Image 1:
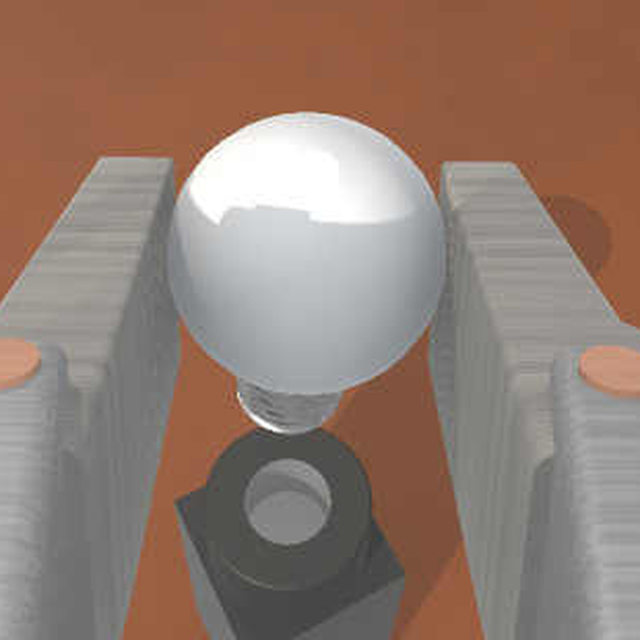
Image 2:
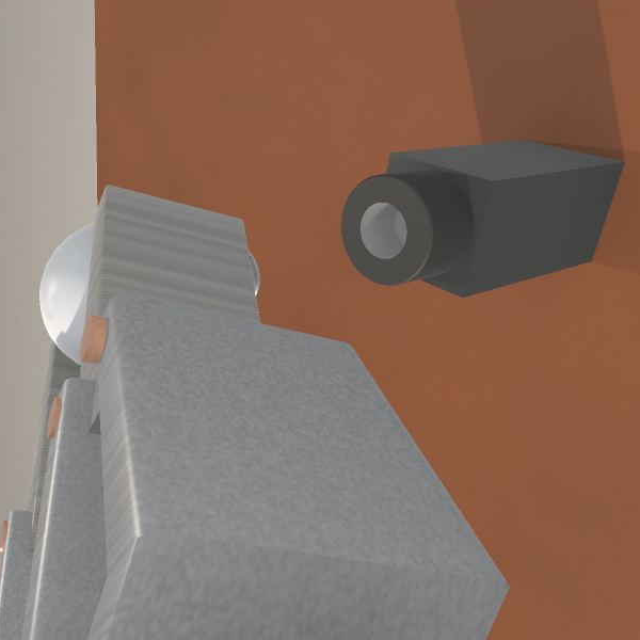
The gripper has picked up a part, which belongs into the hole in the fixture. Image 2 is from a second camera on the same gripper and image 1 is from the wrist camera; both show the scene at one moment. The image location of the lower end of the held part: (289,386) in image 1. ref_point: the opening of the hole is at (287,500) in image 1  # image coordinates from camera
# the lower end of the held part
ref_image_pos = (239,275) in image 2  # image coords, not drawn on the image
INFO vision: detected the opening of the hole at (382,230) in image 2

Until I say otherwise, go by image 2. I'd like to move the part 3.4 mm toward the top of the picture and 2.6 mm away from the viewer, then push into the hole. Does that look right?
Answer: Not yet. Swing the part's rear end 3.3° away from the viewer, pivoting on its leading end. Then make that move, and slide it straight in.

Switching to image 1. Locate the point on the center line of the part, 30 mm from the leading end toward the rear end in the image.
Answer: (309,232)

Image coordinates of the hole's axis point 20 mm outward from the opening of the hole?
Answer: (287,442)

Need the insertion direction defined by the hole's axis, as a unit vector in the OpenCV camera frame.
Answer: [-0.02, 0.65, 0.76]

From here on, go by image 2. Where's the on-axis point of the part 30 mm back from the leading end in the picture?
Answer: (101,299)

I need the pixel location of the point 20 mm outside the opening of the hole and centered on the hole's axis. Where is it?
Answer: (318,242)

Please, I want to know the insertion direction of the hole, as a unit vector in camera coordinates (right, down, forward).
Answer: [0.84, -0.16, 0.52]

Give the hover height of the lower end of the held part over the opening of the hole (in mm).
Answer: 44.0 mm

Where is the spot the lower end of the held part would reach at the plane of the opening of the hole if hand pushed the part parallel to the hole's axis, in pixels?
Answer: (395,244)

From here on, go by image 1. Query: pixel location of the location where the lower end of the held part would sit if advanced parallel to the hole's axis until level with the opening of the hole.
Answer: (288,530)

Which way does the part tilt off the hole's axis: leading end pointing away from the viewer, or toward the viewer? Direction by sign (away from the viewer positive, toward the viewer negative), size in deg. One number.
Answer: 1.0

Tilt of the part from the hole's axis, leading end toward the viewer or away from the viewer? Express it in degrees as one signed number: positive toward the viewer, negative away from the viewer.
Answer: -1.0
